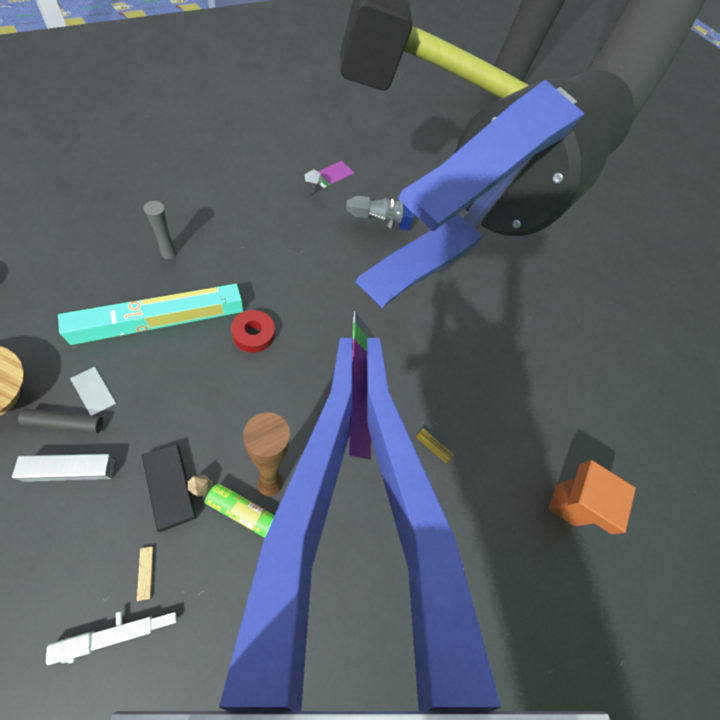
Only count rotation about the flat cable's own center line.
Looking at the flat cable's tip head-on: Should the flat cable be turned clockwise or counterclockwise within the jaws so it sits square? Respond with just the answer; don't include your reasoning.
Counterclockwise

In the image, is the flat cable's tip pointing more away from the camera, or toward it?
Away

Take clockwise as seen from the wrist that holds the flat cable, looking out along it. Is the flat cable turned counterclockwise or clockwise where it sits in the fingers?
Counterclockwise

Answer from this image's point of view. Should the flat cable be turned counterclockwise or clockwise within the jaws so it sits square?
Clockwise
